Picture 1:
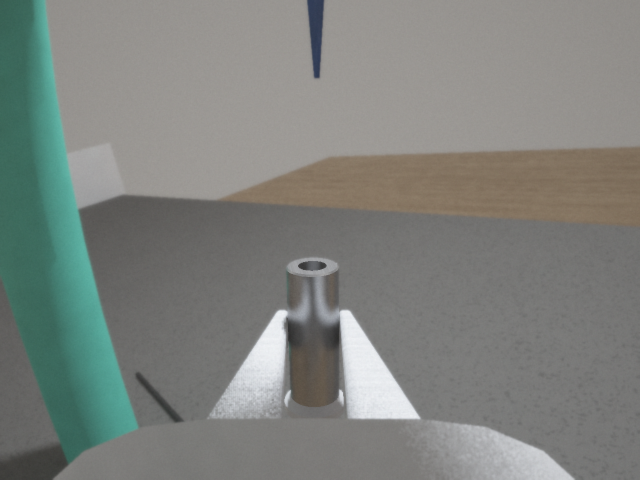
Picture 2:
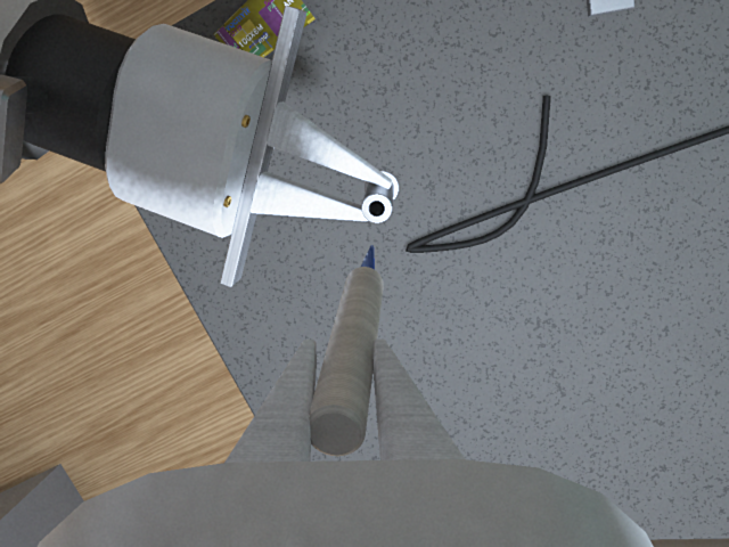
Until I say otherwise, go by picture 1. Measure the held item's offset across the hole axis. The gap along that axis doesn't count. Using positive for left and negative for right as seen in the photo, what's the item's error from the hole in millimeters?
-2 mm

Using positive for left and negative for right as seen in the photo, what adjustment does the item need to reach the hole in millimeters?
+2 mm

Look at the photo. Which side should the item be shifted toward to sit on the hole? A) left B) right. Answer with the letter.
A

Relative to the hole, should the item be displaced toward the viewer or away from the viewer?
Toward the viewer
